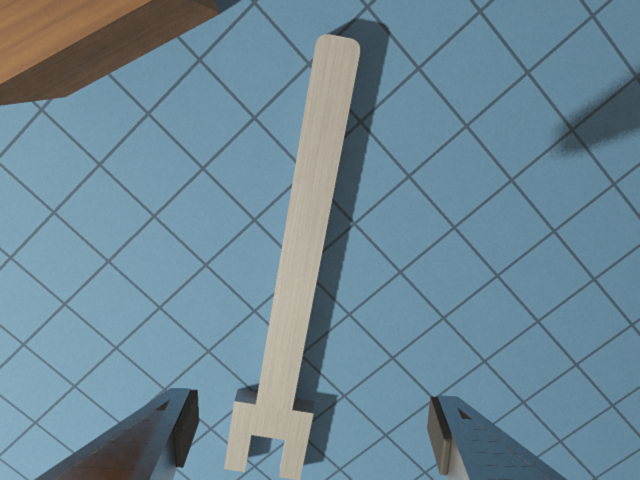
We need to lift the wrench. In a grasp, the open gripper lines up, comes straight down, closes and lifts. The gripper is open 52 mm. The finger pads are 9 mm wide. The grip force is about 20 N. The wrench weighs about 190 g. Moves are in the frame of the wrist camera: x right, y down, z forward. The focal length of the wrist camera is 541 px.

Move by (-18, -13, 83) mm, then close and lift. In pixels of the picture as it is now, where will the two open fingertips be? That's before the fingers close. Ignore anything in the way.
(201, 305) and (338, 309)

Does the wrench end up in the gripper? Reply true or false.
true
